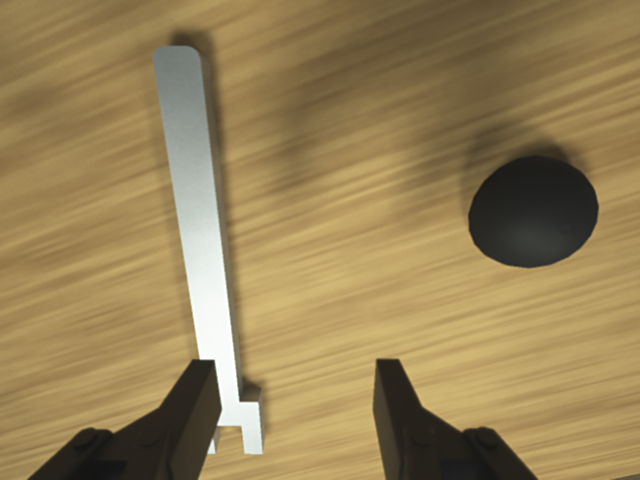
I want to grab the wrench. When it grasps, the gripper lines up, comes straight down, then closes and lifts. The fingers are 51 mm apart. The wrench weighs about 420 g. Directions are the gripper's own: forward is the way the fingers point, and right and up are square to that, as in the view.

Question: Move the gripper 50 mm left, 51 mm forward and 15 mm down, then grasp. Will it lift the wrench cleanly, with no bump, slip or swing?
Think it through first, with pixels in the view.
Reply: Open fingertips: (154, 329) and (256, 328)
Their height above the table: 20 mm
Way in: clear.
Between the pads: nothing. They close 9 mm short of it.
Answer: No
